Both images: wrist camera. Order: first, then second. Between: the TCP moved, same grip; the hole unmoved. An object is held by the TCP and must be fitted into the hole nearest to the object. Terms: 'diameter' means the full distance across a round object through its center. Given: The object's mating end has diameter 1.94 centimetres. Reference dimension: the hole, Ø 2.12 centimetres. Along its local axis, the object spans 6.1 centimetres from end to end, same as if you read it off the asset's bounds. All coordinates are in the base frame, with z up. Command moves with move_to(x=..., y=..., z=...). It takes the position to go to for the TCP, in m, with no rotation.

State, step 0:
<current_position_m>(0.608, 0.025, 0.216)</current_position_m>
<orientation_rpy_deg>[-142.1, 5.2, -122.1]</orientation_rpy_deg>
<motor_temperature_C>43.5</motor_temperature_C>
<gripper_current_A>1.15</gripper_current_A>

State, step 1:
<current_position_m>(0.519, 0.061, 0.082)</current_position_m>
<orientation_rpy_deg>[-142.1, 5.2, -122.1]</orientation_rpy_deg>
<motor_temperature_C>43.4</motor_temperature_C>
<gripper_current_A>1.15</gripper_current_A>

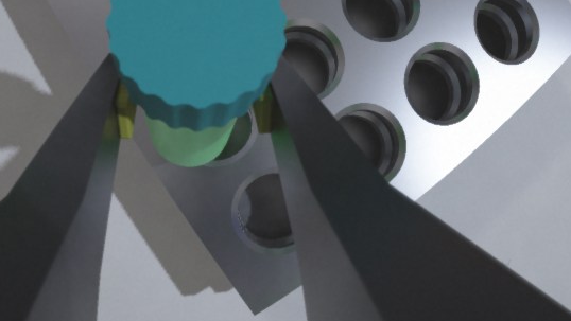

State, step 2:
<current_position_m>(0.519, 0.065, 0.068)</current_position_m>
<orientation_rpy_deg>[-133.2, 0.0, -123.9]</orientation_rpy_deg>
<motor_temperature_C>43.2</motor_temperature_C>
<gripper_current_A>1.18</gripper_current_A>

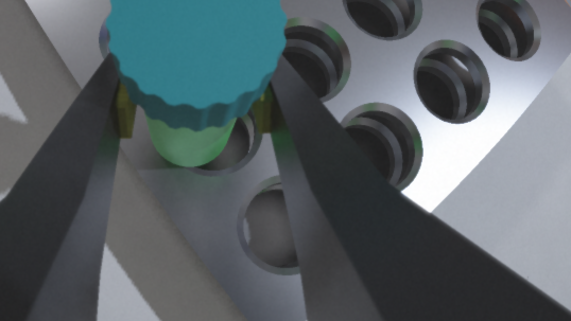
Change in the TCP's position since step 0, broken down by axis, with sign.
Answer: (-0.089, 0.040, -0.148)

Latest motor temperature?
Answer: 43.2 C
